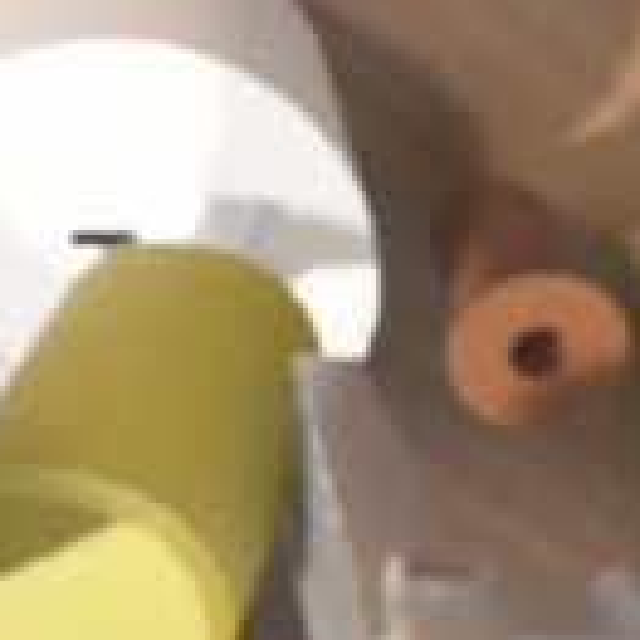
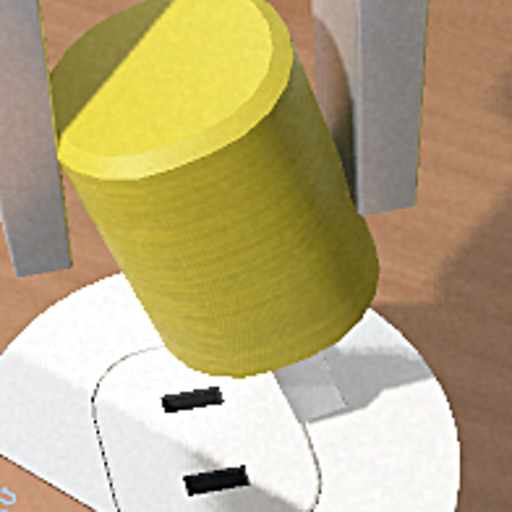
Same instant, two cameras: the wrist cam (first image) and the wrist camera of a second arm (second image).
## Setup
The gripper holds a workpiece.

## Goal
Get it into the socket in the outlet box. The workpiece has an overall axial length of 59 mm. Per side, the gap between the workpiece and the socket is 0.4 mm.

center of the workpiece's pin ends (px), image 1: [236, 255]
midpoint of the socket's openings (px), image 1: [104, 287]
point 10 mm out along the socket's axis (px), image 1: [103, 334]
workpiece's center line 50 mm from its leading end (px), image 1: [97, 537]
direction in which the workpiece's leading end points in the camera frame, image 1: [0.30, -0.39, 0.87]
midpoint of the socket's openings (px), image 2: [204, 439]
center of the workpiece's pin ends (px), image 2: [306, 372]
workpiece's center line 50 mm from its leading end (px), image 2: [185, 124]
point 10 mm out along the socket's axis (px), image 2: [203, 389]
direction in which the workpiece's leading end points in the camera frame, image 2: [0.38, 0.64, 0.67]
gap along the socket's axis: 0.2 cm
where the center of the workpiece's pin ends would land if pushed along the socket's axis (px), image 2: [306, 384]
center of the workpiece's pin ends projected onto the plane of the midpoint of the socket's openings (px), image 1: [235, 245]

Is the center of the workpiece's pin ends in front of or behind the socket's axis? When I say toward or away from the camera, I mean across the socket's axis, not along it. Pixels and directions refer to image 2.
behind

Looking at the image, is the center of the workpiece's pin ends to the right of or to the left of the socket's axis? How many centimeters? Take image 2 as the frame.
right, 1.3 cm

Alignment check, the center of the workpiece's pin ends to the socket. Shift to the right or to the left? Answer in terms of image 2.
left

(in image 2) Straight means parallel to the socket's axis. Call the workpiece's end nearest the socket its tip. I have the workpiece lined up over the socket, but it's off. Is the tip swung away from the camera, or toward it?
Away from the camera.

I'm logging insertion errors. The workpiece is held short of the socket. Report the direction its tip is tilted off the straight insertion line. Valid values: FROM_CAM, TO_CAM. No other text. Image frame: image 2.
FROM_CAM

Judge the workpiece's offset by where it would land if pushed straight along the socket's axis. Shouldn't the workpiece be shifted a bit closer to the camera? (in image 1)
No

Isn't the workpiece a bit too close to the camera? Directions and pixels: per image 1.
Yes

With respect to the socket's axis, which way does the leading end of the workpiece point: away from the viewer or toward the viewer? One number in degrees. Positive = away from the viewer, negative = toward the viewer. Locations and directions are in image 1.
0.0
